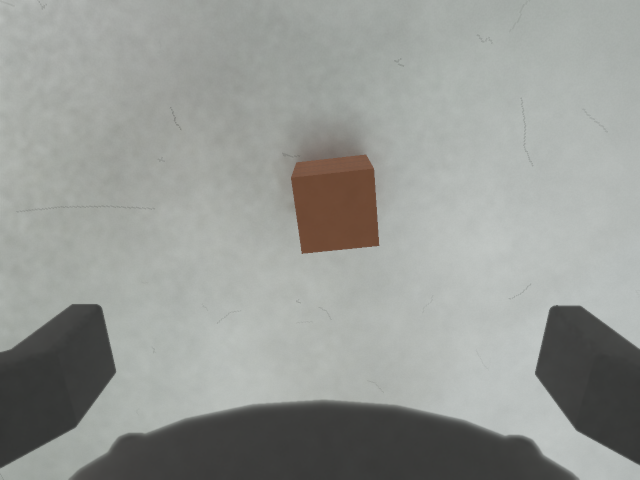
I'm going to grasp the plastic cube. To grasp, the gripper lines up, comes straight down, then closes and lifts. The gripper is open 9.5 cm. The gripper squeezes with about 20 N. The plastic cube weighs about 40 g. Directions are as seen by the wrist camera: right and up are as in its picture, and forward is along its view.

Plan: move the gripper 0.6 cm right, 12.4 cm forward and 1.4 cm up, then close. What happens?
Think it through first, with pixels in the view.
Open fingertips: (242, 256) and (424, 256)
Their height above the table: 1.1 cm
Way in: clear.
Between the pads: nothing. They close 0.3 cm to the side of it.
Answer: The fingers miss it, and close on air.

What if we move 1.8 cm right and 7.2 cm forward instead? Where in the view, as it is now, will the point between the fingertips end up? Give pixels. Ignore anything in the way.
(368, 296)

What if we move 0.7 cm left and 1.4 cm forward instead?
(297, 327)

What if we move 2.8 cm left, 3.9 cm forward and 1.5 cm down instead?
(235, 359)

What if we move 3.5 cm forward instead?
(323, 312)
